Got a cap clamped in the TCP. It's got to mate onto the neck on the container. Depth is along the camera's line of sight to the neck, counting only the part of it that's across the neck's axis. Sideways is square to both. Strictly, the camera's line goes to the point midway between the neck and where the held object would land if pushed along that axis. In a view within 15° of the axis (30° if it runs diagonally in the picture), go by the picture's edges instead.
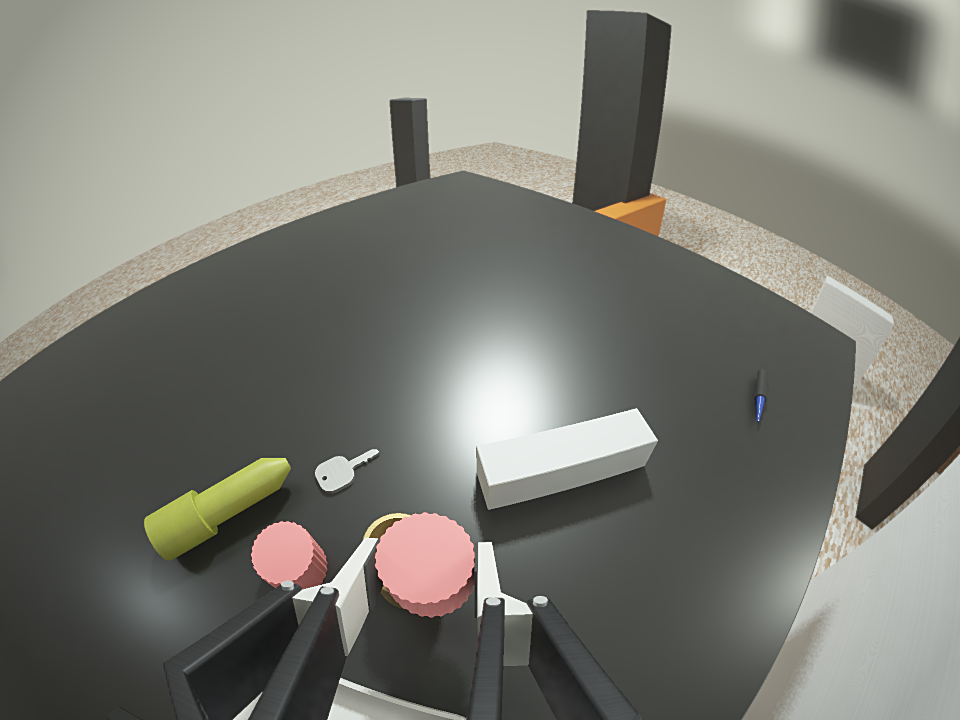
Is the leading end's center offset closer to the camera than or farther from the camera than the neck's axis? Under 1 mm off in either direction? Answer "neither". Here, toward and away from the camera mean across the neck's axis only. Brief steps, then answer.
Leading end at (431,575), neck at (396,543)
Gap along the axis ≈ 1.2 mm
Pushed straight on, it lands at (431,576)
Its miss has a component of 42.5 px closer to the camera
Scale that way ≈ 1.86 px/mm
Offset = 42.5 / 1.86 = 22.8 mm
Final answer: Closer
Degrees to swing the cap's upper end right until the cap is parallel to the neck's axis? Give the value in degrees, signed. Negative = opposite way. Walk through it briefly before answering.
Leading end at (431,575)
20 mm back along its center line: (426,561)
If it were straight, that would be at (426,561)
The difference has a component of 0.0 px right
At about 2.29 px/mm, that's 0.0 / 2.29 = 0.0 mm
Its upper end leans asin(0.0 / 20) = 0° that way
Final answer: 0
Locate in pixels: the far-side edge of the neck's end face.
(385,515)
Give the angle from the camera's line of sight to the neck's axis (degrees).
25
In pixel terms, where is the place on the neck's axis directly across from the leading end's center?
(396,542)
